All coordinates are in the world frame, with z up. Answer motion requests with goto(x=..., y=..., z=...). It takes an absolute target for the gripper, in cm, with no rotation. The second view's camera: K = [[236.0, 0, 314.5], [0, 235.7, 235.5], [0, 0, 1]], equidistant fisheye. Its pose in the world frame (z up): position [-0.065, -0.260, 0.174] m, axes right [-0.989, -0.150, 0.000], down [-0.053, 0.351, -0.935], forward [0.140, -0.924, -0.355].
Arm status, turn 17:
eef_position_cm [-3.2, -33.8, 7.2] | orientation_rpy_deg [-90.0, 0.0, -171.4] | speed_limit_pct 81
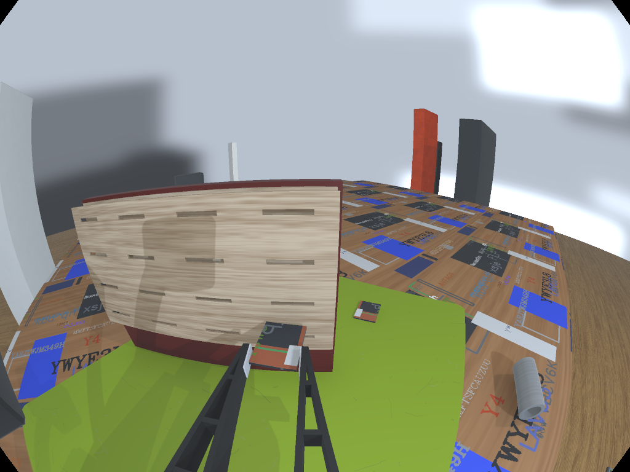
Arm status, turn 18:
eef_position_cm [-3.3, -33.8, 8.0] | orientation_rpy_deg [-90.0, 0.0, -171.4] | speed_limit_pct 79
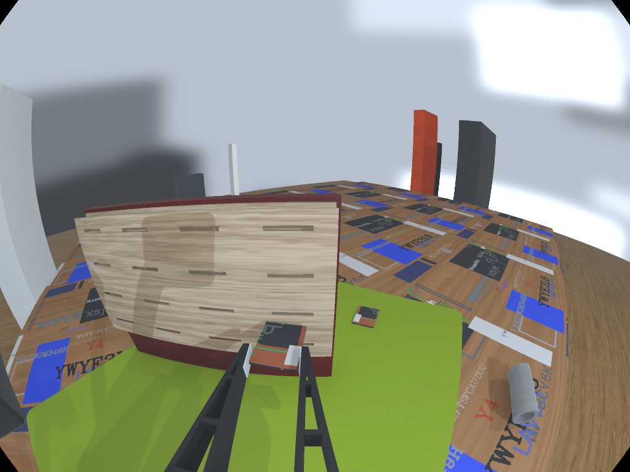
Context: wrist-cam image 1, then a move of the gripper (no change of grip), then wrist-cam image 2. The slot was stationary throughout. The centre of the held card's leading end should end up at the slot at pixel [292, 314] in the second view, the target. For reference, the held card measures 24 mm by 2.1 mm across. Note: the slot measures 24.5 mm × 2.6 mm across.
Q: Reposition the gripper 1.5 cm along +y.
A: goto(x=-3.3, y=-32.3, z=8.0)
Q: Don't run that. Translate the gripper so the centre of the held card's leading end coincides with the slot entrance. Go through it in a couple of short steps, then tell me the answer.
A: Now at [-3.3, -33.8, 8.0]
Move by [-0.3, -0.5, 0.5]
x: -3.3 - 0.3 = -3.6
y: -33.8 - 0.5 = -34.3
z: 8.0 + 0.5 = 8.5
So: goto(x=-3.6, y=-34.3, z=8.5)
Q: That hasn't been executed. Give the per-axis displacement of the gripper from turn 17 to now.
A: [-0.1, 0.0, 0.8]
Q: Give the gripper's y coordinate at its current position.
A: -33.8
